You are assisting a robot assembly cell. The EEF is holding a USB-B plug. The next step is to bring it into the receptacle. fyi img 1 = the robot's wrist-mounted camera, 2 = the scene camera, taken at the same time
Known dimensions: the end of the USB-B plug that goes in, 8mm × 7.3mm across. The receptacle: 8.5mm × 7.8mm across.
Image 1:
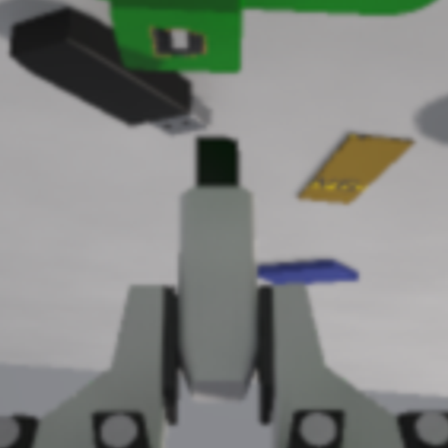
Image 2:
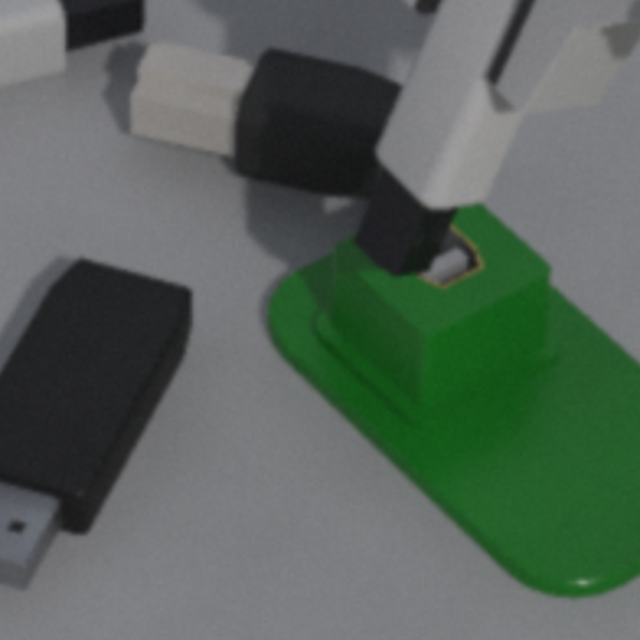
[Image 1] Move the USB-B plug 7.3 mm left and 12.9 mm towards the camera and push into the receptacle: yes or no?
No. Tilt the USB-B plug's tail end 2.0 degrees left and 21.6 degrees away from the camera, pivoting on its tip. Then make that move, and guide it straight in.
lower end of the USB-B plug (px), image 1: [217, 150]
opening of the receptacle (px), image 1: [179, 43]
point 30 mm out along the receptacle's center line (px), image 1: [167, 227]
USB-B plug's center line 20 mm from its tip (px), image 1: [217, 246]
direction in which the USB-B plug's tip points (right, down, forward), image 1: [-0.02, -0.86, 0.51]
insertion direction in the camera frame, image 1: [0.05, -0.99, 0.16]
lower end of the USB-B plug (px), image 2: [393, 257]
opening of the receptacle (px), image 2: [442, 258]
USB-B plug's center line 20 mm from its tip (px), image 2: [453, 123]
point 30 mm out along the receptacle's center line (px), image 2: [452, 75]
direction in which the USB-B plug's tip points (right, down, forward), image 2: [-0.38, 0.75, 0.54]
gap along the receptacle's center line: 12.6 mm
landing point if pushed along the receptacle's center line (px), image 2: [390, 332]
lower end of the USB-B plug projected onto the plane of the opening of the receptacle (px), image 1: [220, 80]
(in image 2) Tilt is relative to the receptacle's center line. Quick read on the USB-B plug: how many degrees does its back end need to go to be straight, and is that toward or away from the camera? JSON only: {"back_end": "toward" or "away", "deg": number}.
{"back_end": "toward", "deg": 11.6}
